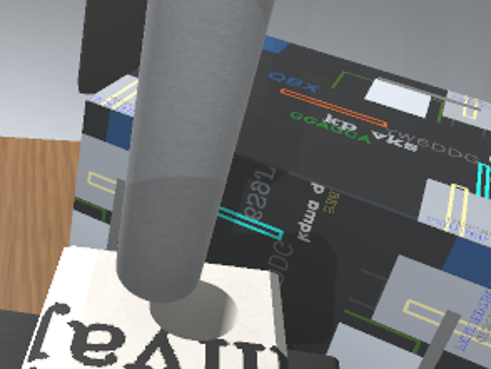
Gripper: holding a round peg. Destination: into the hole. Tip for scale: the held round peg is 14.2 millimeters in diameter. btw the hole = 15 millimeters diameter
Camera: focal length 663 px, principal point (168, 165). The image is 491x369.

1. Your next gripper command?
Swing the round peg's tail end 3 degrees to the left and 13 degrees away from the viewer, pivoting on its tip. Move the round peg 6.7 mm to the right and 1.5 mm toward the viewer. Then guide it straight in.
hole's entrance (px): (193, 308)
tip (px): (158, 266)
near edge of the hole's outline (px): (190, 340)
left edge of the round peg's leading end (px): (116, 259)
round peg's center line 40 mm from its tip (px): (197, 68)
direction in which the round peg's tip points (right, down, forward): [-0.13, 0.72, 0.68]
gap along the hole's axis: 6.4 mm
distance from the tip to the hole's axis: 6.9 mm
